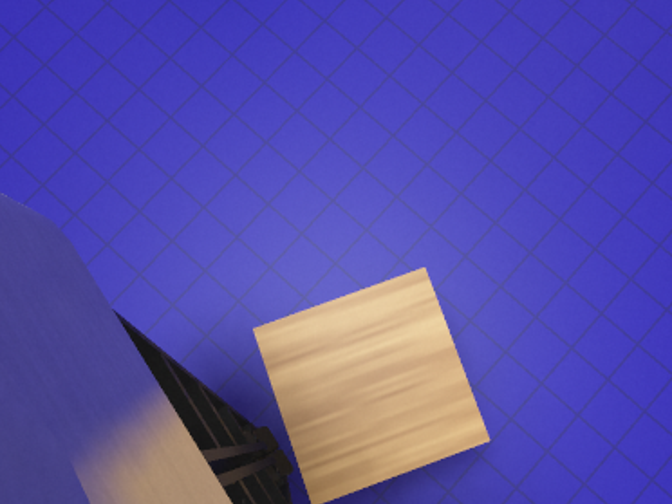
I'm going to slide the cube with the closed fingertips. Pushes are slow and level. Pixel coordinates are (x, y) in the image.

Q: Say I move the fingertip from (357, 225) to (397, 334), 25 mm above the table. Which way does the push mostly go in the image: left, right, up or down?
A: down

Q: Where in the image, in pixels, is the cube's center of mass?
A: (373, 385)

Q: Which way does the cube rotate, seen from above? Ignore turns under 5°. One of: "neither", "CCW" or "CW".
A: CW
